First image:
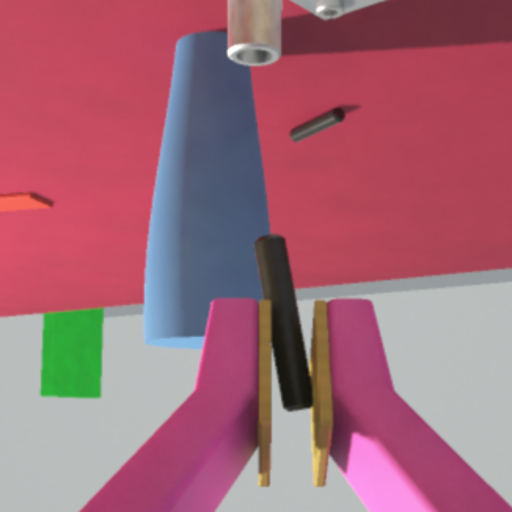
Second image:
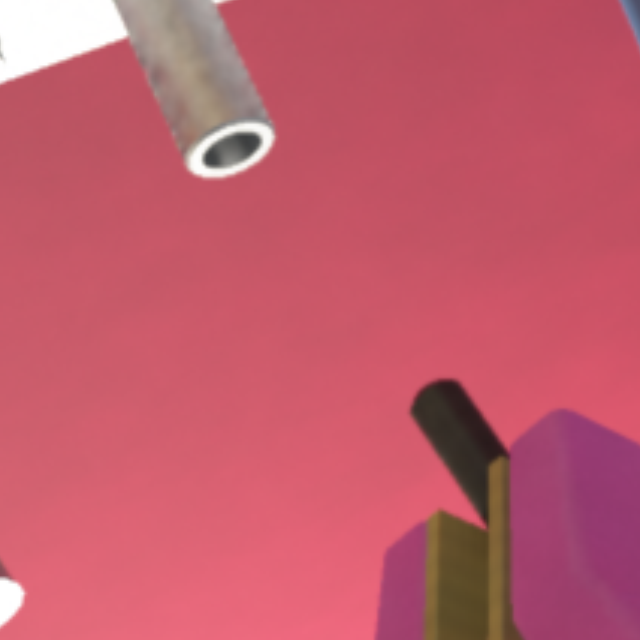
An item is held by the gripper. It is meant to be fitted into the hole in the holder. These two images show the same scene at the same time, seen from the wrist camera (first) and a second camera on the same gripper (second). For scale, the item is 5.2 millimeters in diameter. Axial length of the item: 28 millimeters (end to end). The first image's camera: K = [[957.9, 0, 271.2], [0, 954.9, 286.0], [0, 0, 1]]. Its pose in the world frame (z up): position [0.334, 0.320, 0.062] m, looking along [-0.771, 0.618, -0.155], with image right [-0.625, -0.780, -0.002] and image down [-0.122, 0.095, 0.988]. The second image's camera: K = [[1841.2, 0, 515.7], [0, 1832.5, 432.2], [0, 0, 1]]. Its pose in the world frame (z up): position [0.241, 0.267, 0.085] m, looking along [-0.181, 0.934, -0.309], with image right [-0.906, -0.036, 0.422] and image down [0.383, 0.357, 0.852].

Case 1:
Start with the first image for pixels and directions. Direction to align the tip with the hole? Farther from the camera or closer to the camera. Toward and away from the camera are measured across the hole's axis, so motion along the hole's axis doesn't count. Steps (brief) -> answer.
The first image: tip at (268, 236), hole at (254, 56)
The second image: tip at (431, 392), hole at (232, 150)
Let g be the gap along the axis, d the offset away from the first image's camera, and s the offset to the right in the first image
s ≈ 2.4 mm
In the first image it looks 27.9 mm out along the axis: 0.92 g + 0.38 d = 27.9
In the second image it looks 6.6 mm across the axis (right is positive): 0.7 d + 0.72 s = 6.6
Solving: g = 27.5 mm, d = 7.0 mm
=> Closer

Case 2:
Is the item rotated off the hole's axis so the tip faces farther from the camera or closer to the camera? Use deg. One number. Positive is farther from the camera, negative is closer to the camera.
0
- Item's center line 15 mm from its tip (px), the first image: (285, 329)
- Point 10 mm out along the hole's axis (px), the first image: (254, 117)
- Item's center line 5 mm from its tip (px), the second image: (461, 436)
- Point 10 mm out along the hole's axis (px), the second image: (275, 242)
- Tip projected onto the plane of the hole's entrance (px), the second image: (307, 137)
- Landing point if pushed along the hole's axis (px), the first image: (269, 73)
